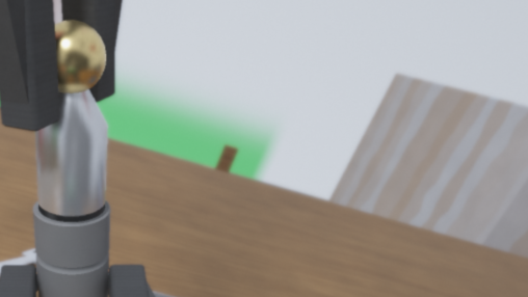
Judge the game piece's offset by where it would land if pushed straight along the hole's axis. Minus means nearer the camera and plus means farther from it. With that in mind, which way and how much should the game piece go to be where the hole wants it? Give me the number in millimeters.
+2 mm

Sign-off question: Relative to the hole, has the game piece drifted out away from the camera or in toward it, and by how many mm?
In toward the camera, 2 mm
